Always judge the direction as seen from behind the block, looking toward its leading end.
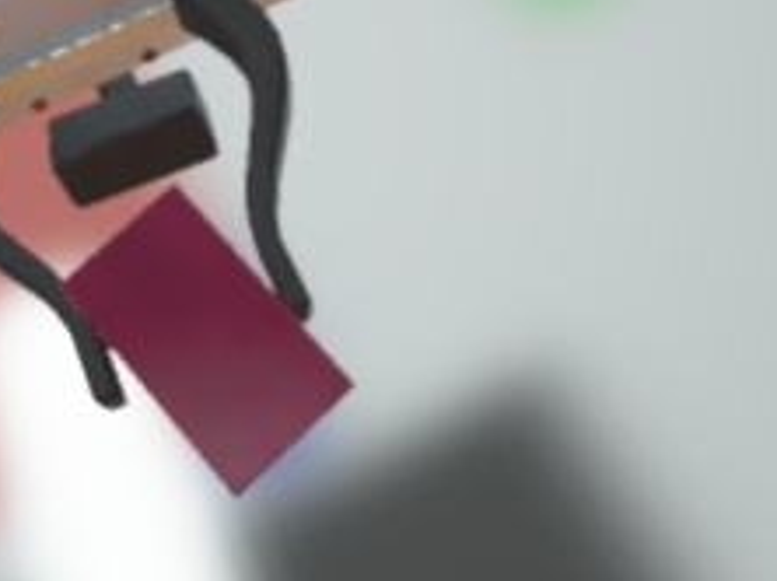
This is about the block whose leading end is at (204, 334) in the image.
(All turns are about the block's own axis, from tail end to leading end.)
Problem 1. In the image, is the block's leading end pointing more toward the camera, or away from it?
Toward
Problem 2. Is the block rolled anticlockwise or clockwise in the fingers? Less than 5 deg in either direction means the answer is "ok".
Clockwise
